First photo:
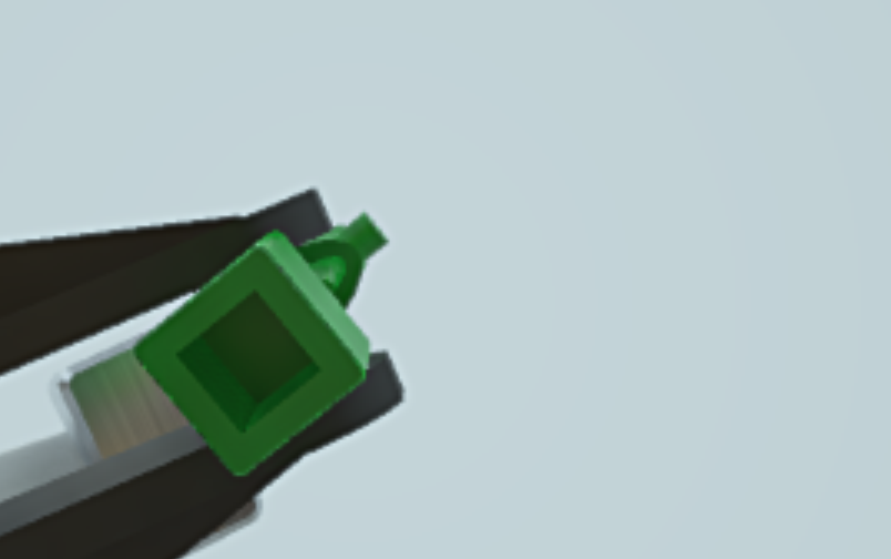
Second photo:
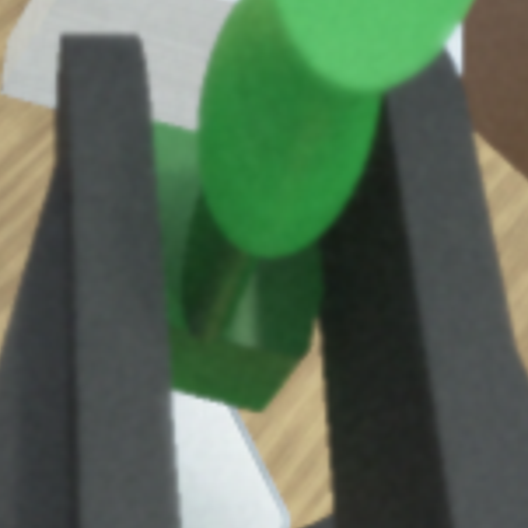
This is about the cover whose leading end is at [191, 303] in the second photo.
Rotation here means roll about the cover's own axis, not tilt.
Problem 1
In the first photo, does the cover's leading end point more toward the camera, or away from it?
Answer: toward
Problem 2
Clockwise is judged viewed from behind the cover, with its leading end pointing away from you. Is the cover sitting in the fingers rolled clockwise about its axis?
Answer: yes
